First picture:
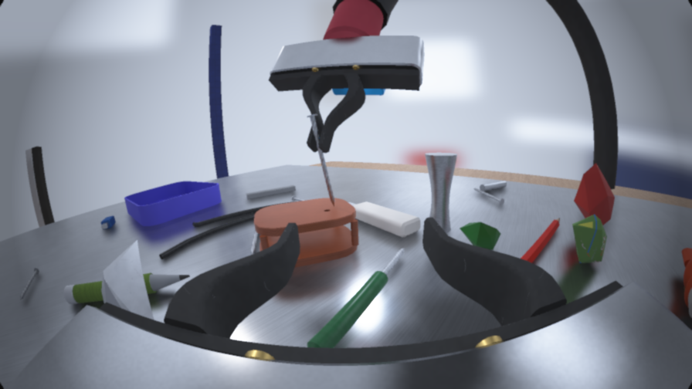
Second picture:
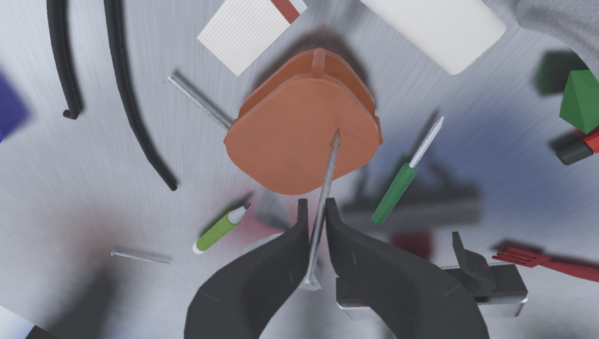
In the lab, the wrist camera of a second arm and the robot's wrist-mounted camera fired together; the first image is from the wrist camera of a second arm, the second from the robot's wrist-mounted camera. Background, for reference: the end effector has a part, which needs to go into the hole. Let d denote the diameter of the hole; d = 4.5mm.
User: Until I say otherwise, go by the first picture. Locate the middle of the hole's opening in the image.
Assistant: [327, 210]
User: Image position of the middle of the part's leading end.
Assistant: [334, 206]
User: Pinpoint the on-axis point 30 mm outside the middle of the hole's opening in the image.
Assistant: [323, 167]
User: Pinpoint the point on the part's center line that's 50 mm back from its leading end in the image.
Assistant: [317, 139]
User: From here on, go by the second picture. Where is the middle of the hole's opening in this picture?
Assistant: [335, 144]
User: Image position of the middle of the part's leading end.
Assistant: [338, 128]
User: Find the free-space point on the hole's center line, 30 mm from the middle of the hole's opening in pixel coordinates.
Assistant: [333, 195]
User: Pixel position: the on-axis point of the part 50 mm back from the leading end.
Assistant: [317, 232]
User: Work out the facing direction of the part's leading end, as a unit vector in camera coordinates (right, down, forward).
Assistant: [0.23, -0.78, 0.59]
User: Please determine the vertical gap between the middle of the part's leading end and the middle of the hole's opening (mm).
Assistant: 0.2 mm
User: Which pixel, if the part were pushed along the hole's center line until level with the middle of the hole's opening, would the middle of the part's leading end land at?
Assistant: [338, 128]
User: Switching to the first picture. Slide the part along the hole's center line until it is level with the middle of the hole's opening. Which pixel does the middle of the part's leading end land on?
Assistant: [334, 206]
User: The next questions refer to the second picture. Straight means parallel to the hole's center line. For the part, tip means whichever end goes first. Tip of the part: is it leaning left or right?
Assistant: Right.
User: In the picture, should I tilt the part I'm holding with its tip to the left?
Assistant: Yes
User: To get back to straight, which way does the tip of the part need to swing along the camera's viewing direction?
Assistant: Away from the camera
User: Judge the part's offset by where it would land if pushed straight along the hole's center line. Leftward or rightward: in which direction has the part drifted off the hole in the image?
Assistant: Rightward
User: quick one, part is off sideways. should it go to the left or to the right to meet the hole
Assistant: to the left
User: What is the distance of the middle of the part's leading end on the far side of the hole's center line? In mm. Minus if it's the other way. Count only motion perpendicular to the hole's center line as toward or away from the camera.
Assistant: -9.7
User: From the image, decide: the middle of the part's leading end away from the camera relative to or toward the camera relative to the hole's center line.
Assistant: toward
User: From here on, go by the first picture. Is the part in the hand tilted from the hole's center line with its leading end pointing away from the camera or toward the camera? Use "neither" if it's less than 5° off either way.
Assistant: neither
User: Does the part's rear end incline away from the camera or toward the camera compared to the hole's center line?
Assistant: toward
